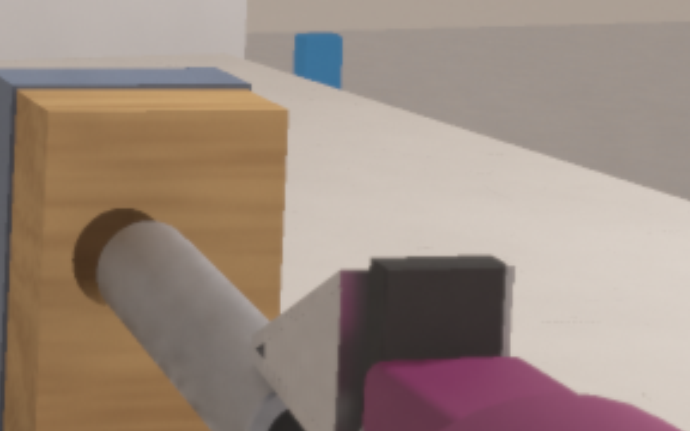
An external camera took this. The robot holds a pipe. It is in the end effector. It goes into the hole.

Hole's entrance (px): (121, 258)
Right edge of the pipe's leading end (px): (193, 267)
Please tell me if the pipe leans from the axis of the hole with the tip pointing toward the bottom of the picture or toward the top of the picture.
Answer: Up
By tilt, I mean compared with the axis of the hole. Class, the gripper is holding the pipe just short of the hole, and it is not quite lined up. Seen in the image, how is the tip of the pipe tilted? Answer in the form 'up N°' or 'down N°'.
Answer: up 4.2°
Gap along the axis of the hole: 14 mm
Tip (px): (145, 270)
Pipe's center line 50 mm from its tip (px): (226, 358)
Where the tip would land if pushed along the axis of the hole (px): (125, 253)
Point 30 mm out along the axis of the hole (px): (166, 295)
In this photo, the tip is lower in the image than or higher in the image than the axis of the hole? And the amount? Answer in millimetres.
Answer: Higher, 1 mm
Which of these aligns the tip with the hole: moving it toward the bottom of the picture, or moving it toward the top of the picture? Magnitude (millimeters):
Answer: Down, 1 mm
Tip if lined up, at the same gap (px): (141, 274)
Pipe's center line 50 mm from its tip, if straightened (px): (231, 339)
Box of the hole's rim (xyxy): [72, 208, 169, 308]
